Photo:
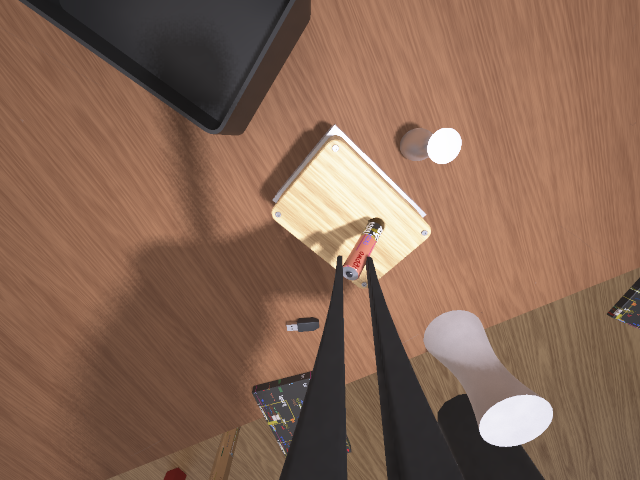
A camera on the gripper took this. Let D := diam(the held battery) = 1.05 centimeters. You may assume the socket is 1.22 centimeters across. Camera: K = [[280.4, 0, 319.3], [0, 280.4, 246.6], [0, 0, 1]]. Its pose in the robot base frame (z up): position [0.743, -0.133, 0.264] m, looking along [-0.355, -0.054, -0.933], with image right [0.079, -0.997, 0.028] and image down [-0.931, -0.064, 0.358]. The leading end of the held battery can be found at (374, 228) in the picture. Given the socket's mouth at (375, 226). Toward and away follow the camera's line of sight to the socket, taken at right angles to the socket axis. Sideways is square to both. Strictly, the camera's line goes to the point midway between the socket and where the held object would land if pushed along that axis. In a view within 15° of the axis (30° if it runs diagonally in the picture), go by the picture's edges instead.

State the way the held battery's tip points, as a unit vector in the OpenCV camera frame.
[0.43, -0.58, 0.69]

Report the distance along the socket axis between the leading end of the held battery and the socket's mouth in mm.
12.0 mm

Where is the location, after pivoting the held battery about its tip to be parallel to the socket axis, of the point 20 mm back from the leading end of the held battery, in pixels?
(378, 242)

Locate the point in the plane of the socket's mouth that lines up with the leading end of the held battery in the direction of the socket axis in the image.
(372, 221)

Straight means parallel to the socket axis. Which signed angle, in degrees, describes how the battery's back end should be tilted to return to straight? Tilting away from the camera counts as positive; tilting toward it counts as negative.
-3.9°

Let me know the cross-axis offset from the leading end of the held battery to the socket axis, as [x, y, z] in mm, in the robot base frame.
[-3.0, -2.8, -0.1]

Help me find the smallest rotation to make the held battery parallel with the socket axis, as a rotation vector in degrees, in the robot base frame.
[22, 15, 1]

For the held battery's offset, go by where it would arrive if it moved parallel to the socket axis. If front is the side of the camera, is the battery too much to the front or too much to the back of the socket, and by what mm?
Too much to the front, 3.9 mm.

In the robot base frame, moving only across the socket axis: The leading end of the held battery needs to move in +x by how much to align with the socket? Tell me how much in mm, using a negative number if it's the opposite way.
-3.0

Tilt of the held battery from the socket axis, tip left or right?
Right

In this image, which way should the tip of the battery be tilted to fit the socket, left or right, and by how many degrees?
Left, 26.1 degrees

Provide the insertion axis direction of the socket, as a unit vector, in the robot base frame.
[0.09, -0.07, -0.99]

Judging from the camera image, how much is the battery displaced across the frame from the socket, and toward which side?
1.2 mm toward the left

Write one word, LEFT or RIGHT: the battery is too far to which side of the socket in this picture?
LEFT

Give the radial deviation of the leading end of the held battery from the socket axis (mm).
4.1
